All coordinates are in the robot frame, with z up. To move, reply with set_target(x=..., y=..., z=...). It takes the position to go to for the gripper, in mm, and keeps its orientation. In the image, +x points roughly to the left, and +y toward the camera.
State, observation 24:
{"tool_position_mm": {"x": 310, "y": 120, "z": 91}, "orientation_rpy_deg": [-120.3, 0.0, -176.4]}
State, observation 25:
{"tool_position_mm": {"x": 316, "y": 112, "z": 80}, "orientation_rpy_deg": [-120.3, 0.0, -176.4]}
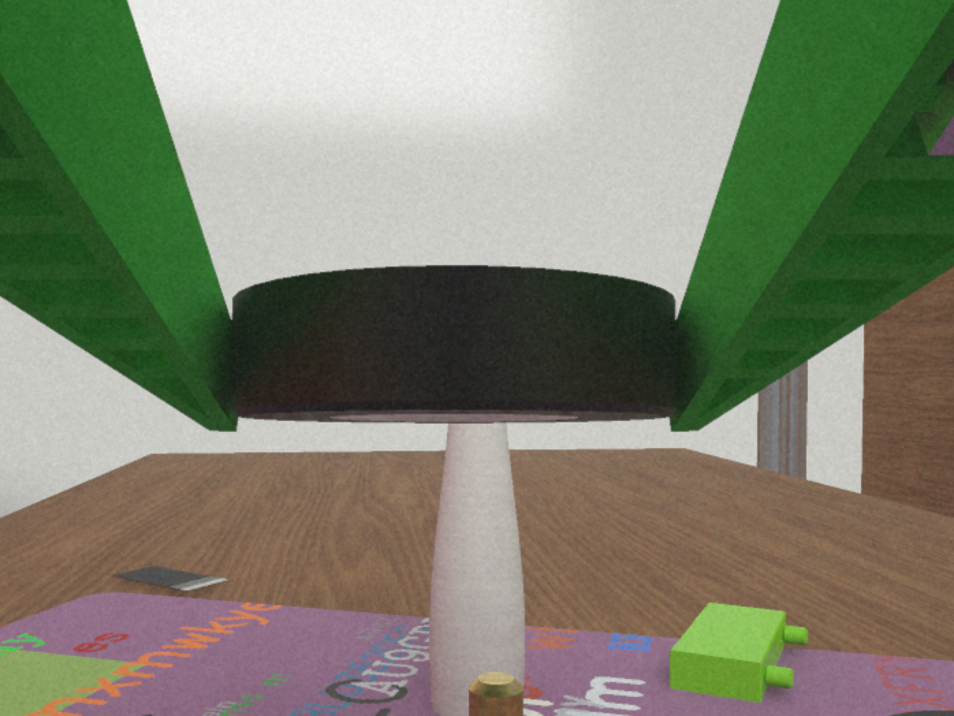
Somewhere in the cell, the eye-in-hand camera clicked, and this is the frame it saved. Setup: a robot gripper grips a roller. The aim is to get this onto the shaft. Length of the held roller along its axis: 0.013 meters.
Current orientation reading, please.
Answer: [-120.3, 0.0, -176.4]

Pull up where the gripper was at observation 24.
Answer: {"x": 310, "y": 120, "z": 91}

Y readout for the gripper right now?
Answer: 112 mm
